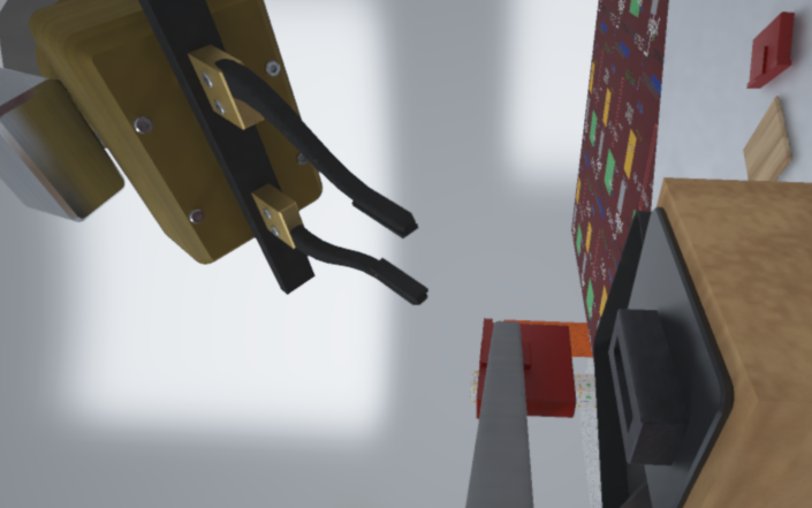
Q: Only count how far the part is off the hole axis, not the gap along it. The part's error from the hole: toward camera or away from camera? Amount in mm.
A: Toward camera, 1.7 mm.

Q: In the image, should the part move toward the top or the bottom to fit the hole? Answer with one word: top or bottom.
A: bottom

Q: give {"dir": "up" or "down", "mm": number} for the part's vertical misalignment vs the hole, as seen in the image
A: {"dir": "up", "mm": 2.2}

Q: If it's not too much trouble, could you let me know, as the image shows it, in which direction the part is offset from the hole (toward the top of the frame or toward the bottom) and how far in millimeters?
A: Toward the top of the frame, 2.2 mm
